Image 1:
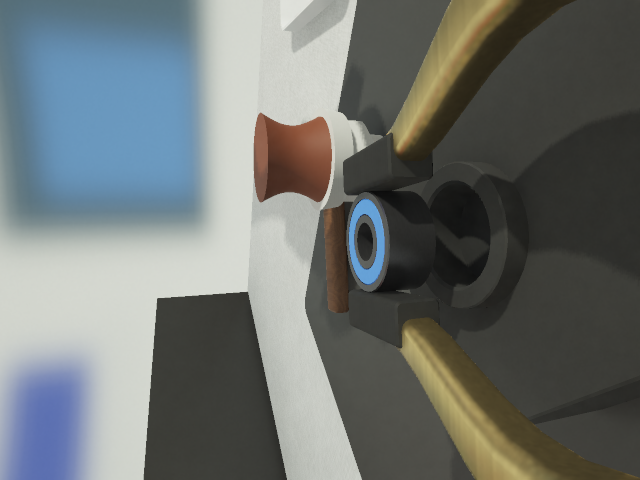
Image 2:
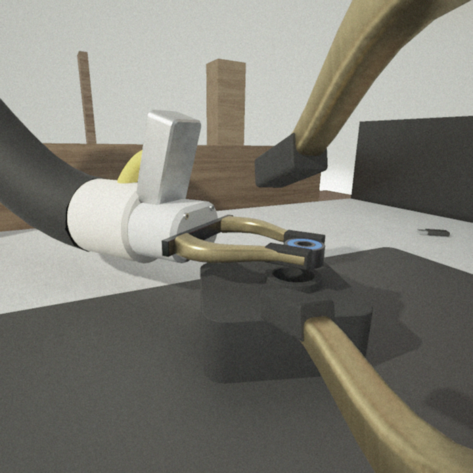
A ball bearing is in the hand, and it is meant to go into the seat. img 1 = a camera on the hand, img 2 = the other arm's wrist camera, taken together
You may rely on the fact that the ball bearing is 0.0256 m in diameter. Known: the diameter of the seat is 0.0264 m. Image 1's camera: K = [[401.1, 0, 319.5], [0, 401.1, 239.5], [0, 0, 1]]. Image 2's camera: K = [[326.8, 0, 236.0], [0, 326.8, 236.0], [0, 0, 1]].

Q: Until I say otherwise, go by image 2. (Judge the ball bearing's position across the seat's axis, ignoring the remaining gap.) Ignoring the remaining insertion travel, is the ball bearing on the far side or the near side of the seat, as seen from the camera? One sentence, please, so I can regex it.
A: It is on the near side.
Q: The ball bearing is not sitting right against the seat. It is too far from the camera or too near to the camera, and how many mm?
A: Too near to the camera, by 1 mm.
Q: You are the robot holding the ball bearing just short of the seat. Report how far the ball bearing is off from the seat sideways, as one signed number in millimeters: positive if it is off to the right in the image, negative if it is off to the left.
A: +6 mm
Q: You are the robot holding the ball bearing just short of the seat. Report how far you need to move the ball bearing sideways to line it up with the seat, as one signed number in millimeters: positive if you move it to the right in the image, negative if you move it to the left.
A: -6 mm
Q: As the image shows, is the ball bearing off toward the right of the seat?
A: Yes
